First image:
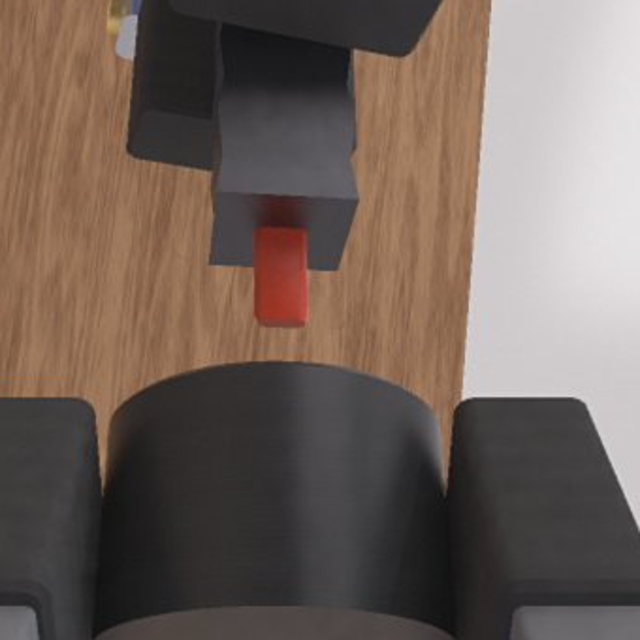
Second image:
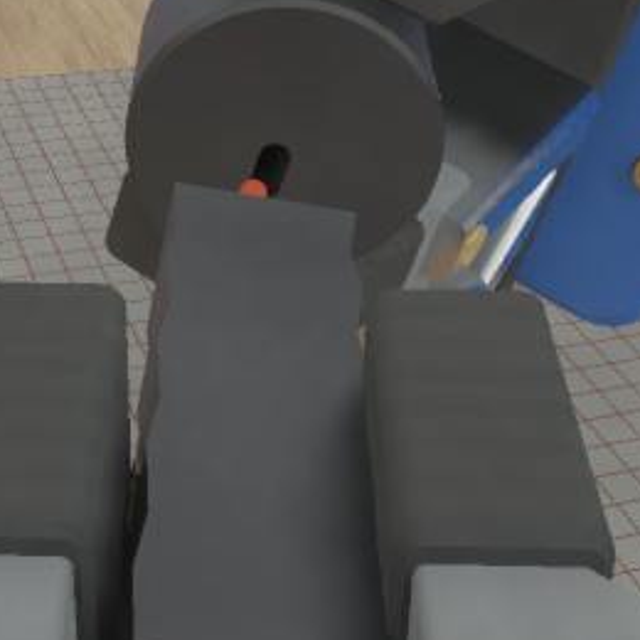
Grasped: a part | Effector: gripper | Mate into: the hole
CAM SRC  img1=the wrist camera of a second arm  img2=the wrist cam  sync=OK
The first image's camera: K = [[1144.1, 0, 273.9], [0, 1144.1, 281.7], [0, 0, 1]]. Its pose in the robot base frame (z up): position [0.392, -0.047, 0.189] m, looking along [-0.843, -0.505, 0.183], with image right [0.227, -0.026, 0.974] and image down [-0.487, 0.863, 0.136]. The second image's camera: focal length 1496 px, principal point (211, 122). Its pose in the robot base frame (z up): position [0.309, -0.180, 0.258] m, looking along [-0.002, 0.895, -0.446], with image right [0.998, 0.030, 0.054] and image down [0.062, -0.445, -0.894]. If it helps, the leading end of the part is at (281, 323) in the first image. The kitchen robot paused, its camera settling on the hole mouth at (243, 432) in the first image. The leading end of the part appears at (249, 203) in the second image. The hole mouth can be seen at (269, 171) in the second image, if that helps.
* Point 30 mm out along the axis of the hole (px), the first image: (248, 112)
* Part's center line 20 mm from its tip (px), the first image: (279, 125)
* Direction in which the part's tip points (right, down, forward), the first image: [0.01, 0.87, -0.50]
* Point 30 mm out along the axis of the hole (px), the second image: (271, 426)
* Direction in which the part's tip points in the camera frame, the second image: [0.03, -0.47, 0.88]
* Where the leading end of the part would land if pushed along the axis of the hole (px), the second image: (251, 132)
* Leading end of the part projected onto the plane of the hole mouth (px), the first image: (281, 444)
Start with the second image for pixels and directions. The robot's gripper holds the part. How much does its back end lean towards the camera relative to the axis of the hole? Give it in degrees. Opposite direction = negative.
0
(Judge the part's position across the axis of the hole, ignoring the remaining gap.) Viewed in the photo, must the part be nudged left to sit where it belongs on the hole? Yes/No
No
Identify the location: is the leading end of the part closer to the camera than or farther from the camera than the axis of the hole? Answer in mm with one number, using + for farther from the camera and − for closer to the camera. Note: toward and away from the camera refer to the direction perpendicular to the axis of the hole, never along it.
-3.4
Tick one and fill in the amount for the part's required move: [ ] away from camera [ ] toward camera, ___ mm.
Away from camera, 3.4 mm
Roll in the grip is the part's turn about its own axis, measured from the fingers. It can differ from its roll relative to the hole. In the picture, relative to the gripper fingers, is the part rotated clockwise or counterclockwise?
It's rotated clockwise.
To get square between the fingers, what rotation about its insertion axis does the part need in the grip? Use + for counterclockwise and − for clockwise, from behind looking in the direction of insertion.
10°
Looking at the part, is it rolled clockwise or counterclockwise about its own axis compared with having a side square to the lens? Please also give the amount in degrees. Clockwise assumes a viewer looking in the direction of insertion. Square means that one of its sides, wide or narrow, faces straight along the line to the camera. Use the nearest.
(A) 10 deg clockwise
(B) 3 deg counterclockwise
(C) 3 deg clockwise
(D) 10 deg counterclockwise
A
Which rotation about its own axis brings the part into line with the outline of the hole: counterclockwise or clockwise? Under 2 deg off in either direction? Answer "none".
Clockwise
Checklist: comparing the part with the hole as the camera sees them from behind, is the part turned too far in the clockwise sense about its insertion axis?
No
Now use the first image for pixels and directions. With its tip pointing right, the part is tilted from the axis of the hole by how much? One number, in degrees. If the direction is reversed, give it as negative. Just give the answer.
0
